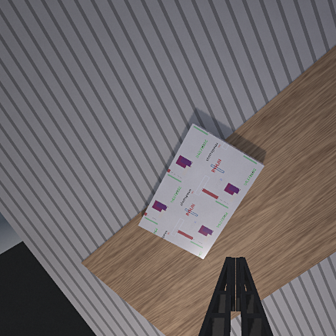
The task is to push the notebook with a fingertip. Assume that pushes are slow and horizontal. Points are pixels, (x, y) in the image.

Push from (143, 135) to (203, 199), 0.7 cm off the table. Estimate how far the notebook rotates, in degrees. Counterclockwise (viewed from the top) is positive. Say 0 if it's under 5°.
0
